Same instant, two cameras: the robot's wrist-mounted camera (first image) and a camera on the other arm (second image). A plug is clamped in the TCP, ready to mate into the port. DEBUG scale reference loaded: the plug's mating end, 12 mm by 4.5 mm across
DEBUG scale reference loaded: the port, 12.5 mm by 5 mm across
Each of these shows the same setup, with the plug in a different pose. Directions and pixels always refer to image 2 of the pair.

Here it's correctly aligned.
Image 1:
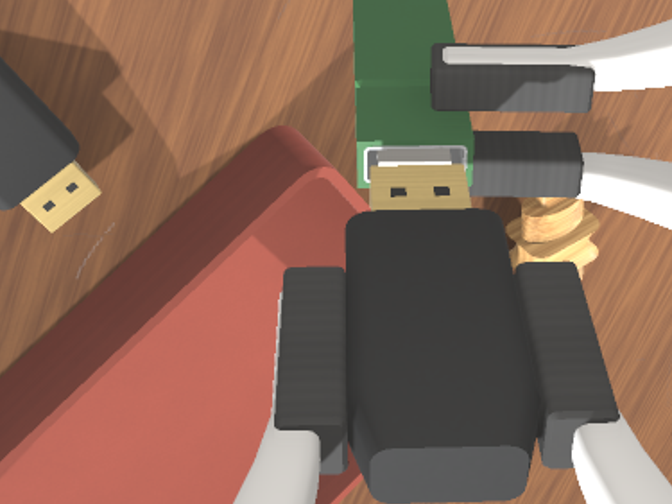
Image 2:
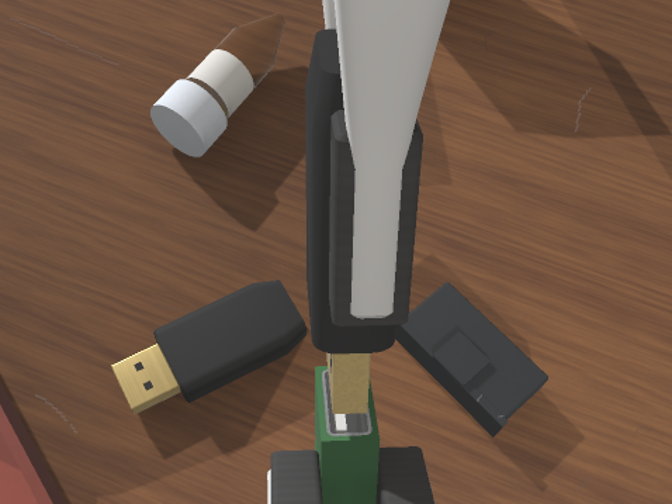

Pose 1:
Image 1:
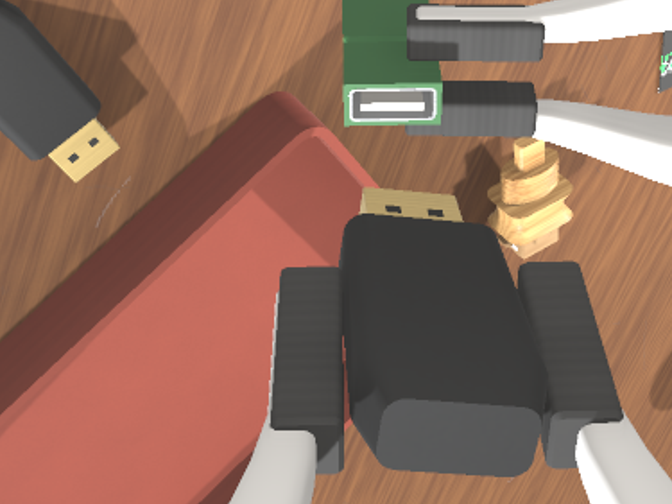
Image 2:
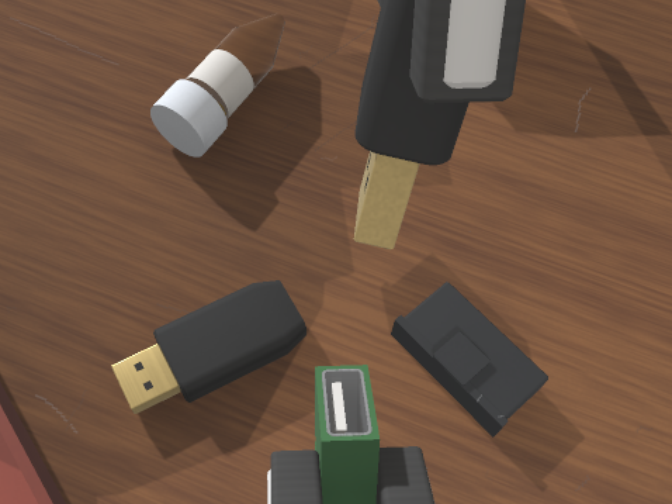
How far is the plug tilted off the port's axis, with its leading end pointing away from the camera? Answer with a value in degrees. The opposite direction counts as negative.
1
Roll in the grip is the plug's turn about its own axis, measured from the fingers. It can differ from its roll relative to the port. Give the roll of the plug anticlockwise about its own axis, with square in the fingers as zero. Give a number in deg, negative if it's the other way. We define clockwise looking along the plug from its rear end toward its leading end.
-8
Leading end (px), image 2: (375, 219)
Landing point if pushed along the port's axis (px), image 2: (366, 402)
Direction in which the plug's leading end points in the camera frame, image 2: [-0.18, 0.78, 0.60]

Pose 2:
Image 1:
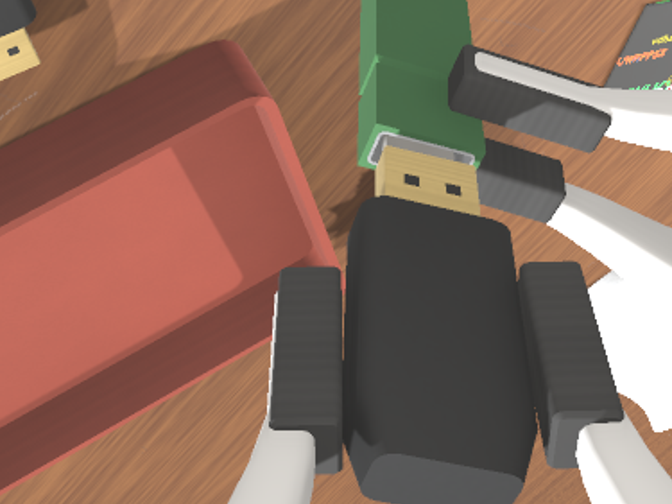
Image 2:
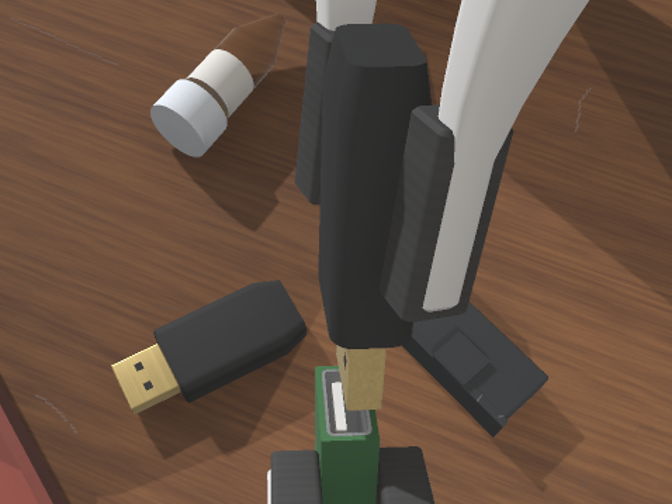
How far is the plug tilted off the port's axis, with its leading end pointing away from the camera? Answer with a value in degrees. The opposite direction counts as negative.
-1
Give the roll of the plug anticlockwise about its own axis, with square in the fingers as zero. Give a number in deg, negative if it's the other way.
-17
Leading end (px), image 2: (357, 381)
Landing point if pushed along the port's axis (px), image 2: (357, 399)
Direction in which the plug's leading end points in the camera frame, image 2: [0.00, 0.82, 0.57]
